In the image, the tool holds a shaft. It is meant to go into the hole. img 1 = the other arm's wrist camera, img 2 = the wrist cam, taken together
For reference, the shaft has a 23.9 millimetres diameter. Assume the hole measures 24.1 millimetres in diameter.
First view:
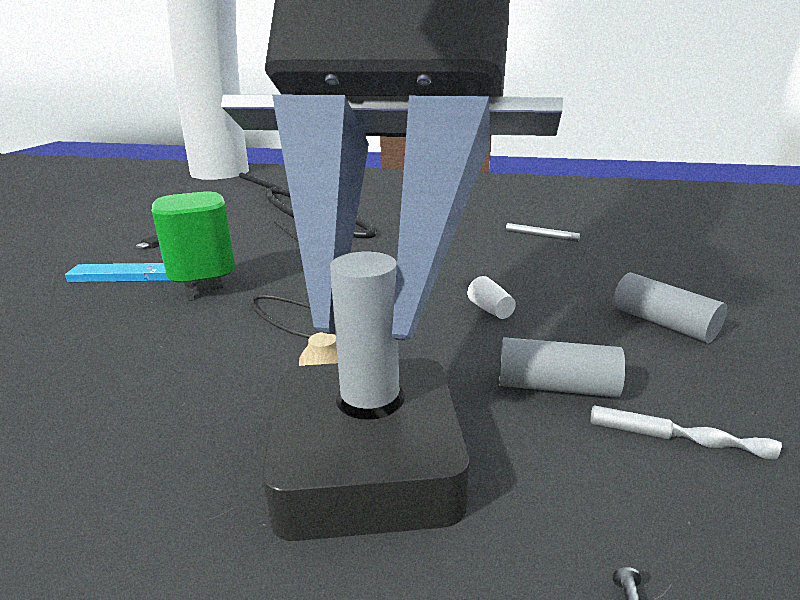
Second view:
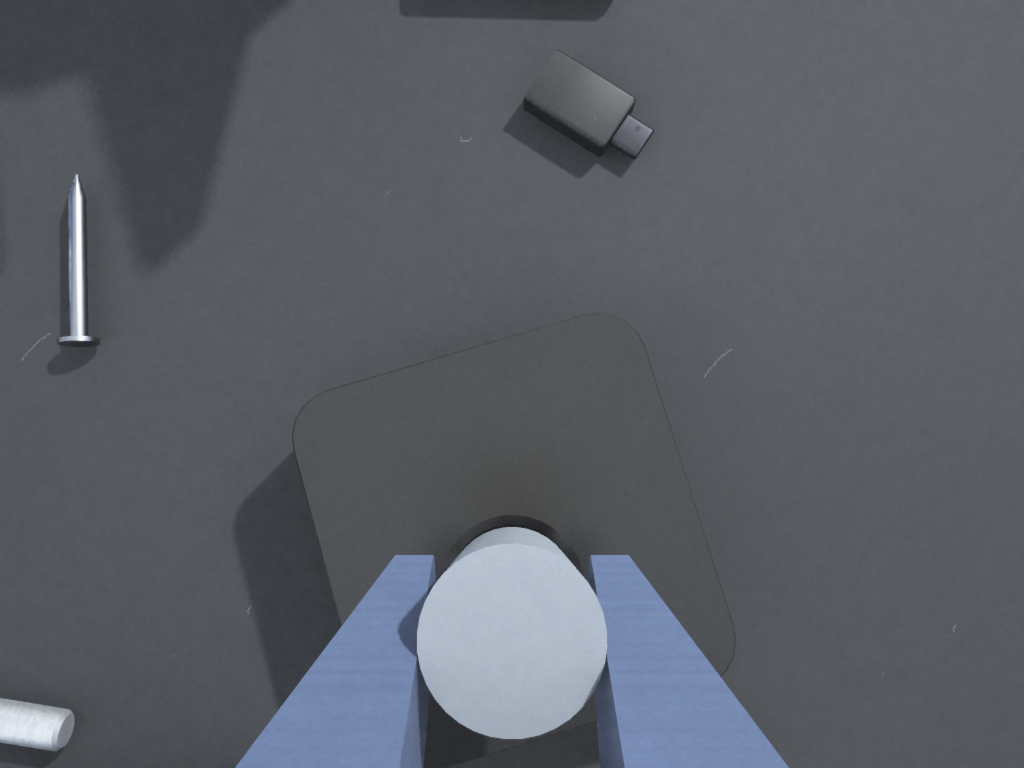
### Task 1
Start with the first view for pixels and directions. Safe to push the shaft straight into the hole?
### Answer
Yes. It's lined up and straight, so push it straight in.
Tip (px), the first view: [369, 390]
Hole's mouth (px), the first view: [370, 397]
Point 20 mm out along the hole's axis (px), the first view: [368, 356]
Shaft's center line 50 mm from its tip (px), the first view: [364, 277]
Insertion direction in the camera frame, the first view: [0.01, 0.89, 0.45]
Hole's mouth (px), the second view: [511, 589]
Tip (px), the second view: [512, 591]
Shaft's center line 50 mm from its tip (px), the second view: [512, 633]
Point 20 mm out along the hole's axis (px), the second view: [511, 602]
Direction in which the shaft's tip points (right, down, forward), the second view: [0.00, 0.12, 0.99]
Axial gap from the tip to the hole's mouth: 3.8 mm
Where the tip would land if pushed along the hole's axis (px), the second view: [512, 589]
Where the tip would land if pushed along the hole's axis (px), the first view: [370, 397]

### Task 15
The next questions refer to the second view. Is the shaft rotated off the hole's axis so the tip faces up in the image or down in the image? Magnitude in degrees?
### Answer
Down, 0.3°
